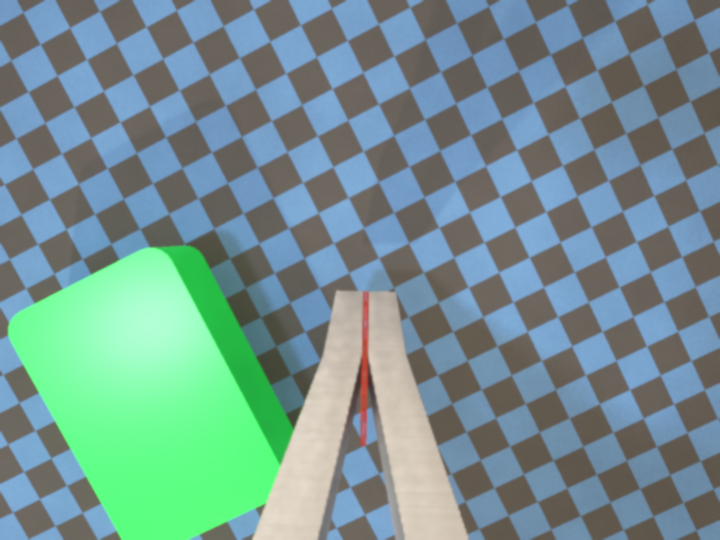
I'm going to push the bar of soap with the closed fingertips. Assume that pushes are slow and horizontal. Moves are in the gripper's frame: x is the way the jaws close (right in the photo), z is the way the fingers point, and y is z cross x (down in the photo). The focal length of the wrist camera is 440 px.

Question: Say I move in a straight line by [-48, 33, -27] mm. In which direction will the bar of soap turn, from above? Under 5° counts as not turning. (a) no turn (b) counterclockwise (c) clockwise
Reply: c

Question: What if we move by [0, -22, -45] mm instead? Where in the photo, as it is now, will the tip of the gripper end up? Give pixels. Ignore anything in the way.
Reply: [363, 403]

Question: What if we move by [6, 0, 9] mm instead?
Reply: [384, 286]

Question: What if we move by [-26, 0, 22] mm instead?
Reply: [291, 258]
